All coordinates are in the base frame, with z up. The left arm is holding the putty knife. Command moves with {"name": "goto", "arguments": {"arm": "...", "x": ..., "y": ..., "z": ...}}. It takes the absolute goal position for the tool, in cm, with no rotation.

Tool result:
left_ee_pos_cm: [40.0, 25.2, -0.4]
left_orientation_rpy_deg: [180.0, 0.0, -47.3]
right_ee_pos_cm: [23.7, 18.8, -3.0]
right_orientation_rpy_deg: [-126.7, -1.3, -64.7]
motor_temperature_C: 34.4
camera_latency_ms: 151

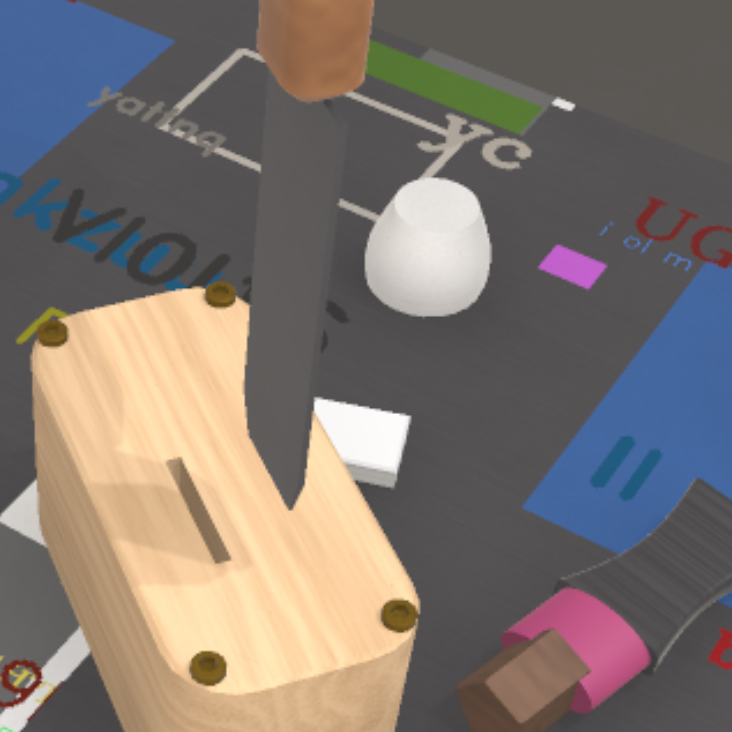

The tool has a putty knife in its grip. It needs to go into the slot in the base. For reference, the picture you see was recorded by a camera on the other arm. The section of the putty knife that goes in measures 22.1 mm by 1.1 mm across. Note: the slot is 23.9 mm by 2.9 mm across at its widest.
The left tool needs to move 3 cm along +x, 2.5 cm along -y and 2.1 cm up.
{"name": "goto", "arguments": {"arm": "left", "x": 43.0, "y": 22.7, "z": 1.7}}
